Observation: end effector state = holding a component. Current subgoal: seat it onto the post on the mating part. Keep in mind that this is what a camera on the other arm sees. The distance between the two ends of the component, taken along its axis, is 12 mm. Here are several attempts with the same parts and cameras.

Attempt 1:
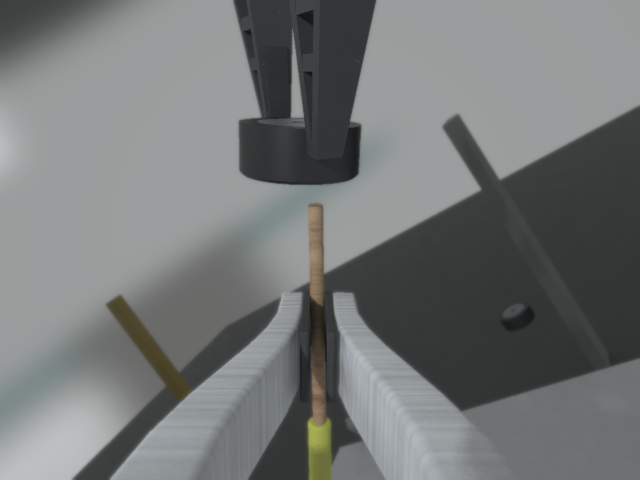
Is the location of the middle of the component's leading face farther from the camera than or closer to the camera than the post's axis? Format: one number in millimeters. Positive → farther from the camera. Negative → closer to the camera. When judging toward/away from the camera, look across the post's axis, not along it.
-2.0
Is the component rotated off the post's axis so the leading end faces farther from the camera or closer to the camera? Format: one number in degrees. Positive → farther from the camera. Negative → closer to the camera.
-1
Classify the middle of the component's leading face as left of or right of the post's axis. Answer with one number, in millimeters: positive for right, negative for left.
-3.8
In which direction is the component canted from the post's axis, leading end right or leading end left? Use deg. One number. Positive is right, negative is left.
-3
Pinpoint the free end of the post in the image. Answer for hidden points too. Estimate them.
[315, 205]

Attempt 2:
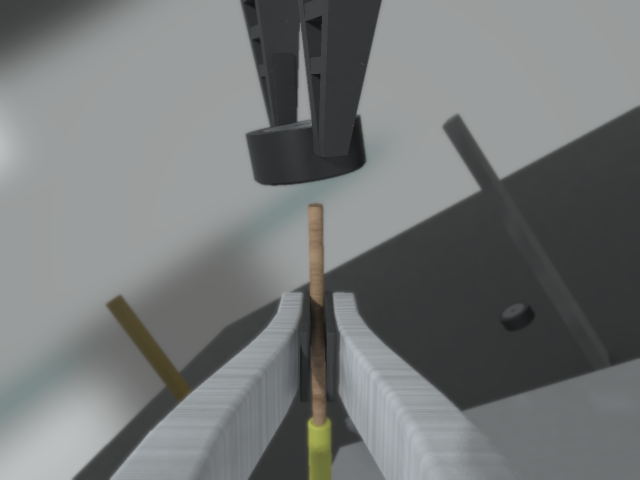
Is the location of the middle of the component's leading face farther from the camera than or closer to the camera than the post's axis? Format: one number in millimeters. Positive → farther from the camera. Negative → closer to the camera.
3.8
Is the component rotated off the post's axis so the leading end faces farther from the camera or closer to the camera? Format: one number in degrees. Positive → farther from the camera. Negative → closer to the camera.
-2
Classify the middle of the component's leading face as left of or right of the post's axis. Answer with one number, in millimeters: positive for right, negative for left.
-1.0
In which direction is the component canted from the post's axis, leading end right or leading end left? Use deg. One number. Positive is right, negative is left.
8
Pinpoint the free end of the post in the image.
[315, 205]
